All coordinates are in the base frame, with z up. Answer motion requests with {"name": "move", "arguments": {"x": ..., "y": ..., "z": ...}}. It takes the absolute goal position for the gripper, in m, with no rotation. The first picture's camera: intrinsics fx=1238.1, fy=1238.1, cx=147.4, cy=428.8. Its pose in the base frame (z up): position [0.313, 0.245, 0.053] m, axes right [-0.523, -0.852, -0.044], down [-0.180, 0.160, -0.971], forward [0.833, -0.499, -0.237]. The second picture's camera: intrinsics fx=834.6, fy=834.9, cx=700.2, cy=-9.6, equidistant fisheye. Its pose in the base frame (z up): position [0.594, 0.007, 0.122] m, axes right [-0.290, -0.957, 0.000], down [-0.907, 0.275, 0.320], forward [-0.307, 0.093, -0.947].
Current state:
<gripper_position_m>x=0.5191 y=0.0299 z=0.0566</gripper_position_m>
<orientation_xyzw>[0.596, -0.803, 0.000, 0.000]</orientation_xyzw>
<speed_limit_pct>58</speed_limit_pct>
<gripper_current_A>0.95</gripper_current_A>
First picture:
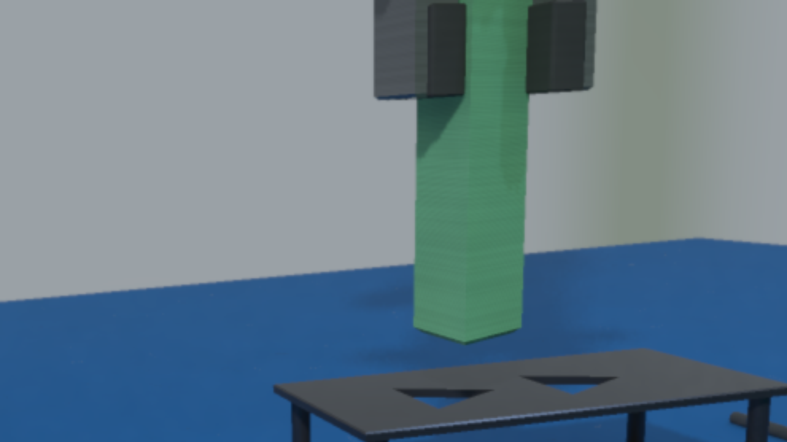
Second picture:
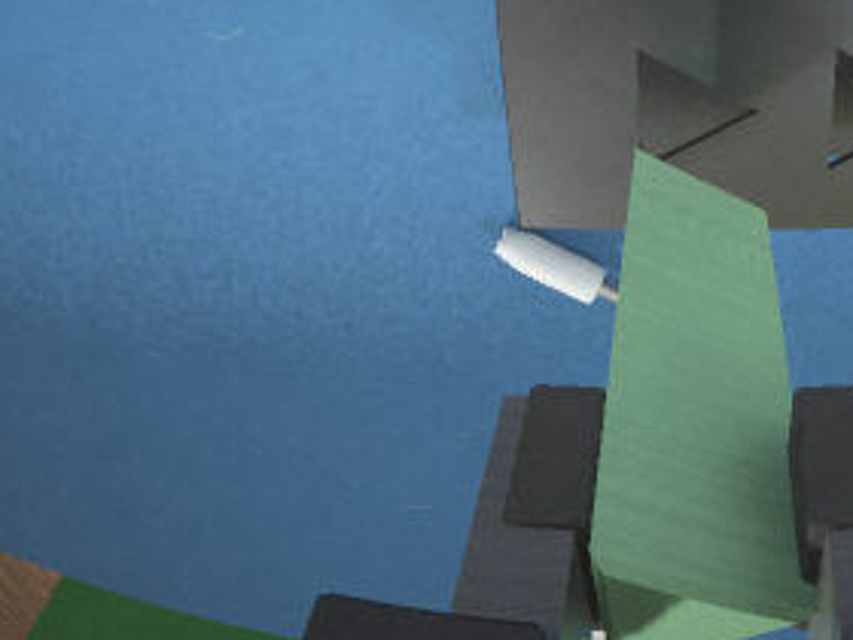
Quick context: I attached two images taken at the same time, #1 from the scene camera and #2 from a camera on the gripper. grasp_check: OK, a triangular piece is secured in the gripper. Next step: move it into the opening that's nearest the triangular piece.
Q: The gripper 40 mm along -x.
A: {"name": "move", "arguments": {"x": 0.4791, "y": 0.0299, "z": 0.0566}}
